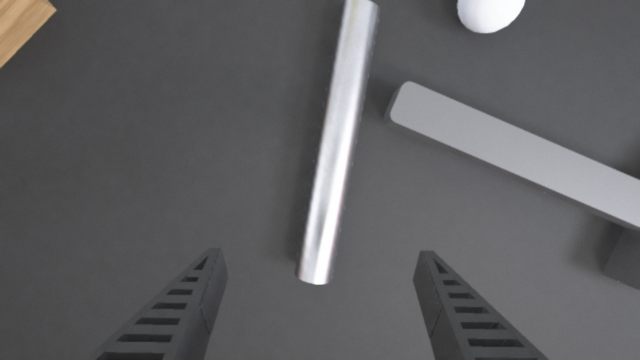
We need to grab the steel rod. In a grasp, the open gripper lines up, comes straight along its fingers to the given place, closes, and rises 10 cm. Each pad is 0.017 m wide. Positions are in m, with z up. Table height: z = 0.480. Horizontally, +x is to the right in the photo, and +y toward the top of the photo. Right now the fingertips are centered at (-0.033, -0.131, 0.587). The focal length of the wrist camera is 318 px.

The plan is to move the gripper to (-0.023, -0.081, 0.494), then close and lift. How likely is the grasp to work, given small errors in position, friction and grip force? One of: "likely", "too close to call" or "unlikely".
too close to call

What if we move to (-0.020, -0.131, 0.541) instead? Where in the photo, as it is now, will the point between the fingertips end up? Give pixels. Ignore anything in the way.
(344, 235)

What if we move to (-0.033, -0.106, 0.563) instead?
(320, 194)
